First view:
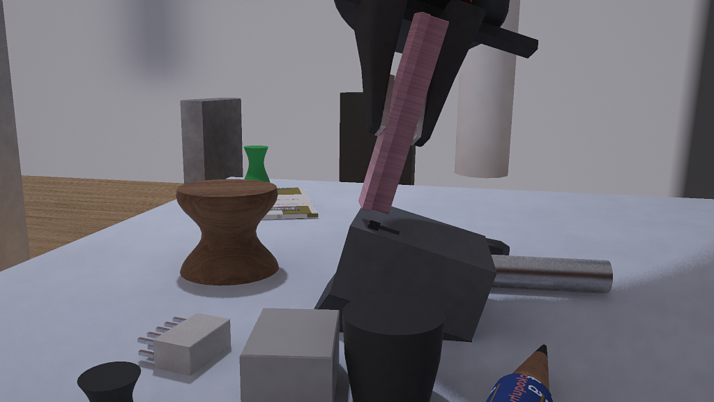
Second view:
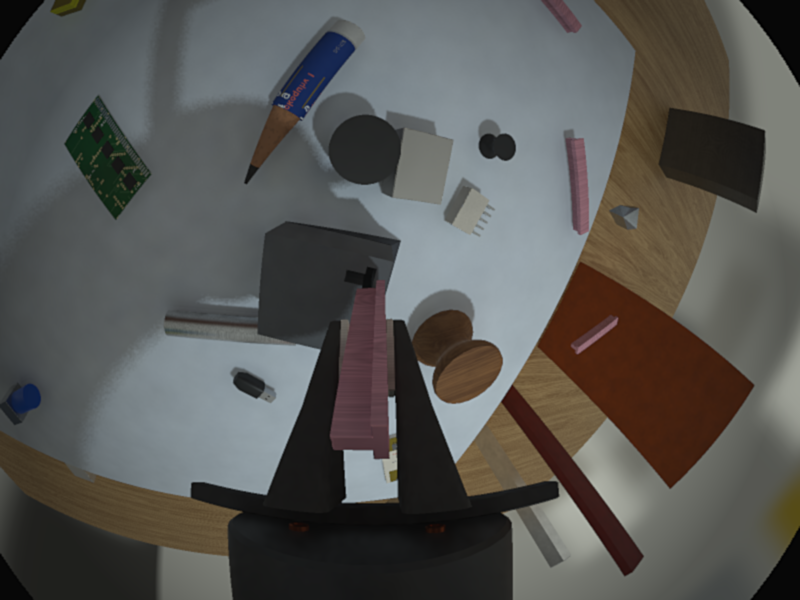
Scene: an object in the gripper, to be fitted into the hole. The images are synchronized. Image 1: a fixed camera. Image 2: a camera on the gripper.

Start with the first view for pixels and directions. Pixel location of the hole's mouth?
(384, 228)
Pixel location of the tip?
(373, 209)
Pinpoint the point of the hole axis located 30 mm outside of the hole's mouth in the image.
(405, 161)
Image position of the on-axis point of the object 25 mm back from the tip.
(390, 153)
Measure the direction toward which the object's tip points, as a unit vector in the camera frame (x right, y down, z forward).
[-0.28, 0.93, 0.23]
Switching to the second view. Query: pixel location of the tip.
(371, 293)
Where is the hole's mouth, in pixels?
(359, 278)
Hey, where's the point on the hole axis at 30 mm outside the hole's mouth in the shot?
(353, 306)
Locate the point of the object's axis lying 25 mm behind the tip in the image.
(369, 319)
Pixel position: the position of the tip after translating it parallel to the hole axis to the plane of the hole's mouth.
(371, 288)
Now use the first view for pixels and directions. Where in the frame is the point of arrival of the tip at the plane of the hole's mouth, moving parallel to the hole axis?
(369, 221)
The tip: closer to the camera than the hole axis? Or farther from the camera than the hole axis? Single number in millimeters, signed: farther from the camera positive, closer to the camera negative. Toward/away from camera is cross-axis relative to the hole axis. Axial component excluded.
3
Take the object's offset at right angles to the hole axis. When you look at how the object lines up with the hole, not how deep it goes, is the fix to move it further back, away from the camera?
No
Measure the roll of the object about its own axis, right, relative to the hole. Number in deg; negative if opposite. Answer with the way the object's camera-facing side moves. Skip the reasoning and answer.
16
